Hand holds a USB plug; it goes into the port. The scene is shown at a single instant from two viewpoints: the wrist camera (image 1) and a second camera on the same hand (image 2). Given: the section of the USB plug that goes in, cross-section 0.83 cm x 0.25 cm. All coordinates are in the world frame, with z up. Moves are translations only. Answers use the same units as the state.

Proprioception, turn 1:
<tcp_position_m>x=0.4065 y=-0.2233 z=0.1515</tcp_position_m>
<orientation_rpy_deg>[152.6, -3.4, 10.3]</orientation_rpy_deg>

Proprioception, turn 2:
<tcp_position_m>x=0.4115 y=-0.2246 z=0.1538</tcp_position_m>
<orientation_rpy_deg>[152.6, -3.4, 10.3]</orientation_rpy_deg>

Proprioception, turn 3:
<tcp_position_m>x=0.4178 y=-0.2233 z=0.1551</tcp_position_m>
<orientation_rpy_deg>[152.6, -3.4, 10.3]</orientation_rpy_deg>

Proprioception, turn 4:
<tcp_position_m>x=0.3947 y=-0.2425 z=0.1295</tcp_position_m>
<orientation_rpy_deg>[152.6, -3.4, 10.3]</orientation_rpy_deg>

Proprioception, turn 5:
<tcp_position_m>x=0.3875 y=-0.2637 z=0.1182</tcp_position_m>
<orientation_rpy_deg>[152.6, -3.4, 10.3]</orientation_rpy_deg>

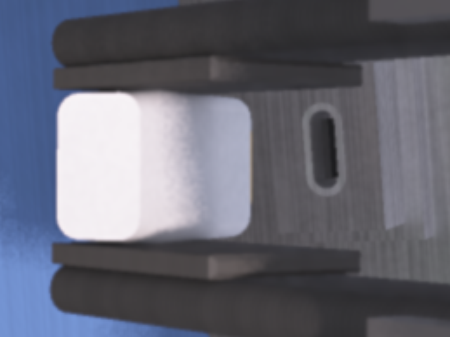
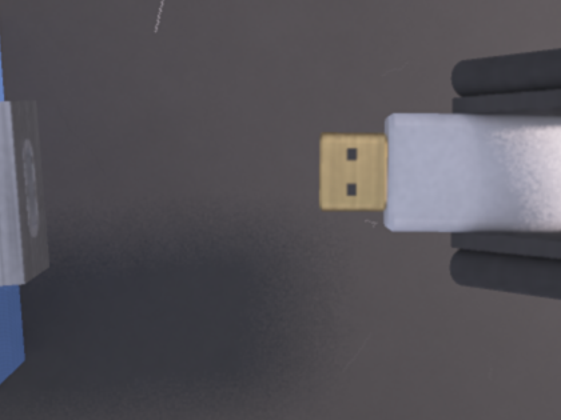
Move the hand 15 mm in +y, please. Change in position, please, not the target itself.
x=0.0000 y=0.0150 z=0.0000

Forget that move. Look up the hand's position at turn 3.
x=0.4178 y=-0.2233 z=0.1551

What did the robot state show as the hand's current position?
x=0.3875 y=-0.2637 z=0.1182
